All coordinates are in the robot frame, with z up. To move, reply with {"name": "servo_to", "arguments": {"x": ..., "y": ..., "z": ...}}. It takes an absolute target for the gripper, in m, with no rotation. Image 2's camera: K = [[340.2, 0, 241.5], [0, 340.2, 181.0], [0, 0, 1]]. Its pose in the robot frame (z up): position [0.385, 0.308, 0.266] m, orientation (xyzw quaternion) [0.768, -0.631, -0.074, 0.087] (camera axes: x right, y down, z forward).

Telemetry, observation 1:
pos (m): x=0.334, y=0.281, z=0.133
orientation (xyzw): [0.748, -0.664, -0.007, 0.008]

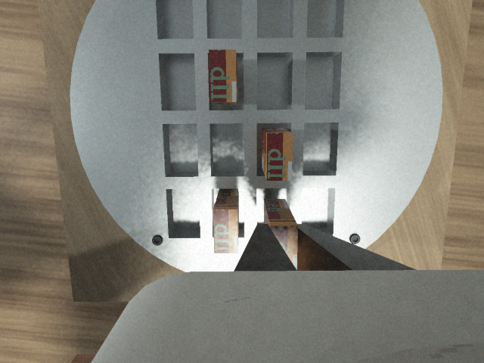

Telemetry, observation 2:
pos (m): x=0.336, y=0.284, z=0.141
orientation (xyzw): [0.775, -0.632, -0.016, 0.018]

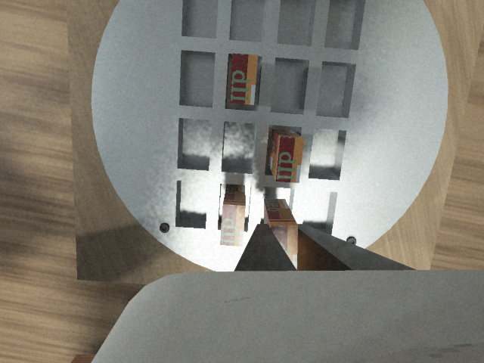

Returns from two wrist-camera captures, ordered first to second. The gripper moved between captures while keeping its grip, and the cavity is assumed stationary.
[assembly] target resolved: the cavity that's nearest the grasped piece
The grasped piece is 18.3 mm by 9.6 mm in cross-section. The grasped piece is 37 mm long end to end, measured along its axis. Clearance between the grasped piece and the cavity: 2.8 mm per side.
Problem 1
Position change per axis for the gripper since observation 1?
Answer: x=0.002, y=0.003, z=0.008
